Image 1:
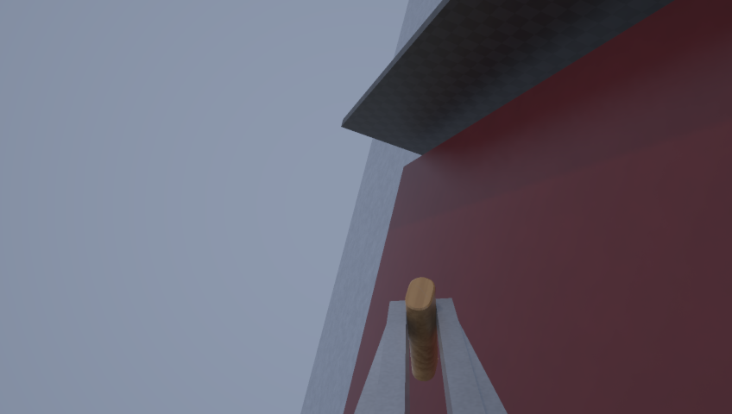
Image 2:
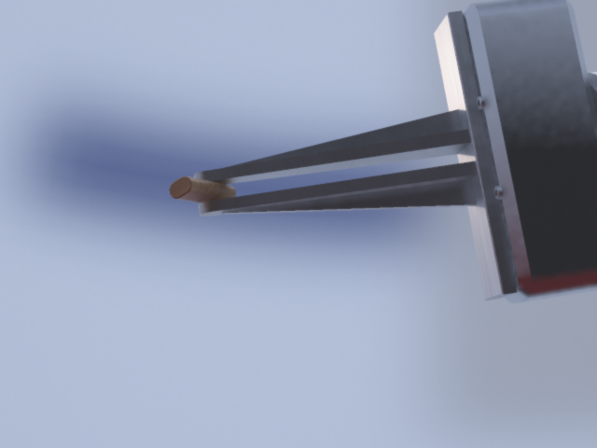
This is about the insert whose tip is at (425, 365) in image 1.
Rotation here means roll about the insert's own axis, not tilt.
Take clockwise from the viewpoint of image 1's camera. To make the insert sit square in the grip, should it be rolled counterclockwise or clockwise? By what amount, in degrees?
counterclockwise, 16 degrees
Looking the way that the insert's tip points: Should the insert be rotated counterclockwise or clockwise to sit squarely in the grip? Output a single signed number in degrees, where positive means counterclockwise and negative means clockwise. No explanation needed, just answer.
16
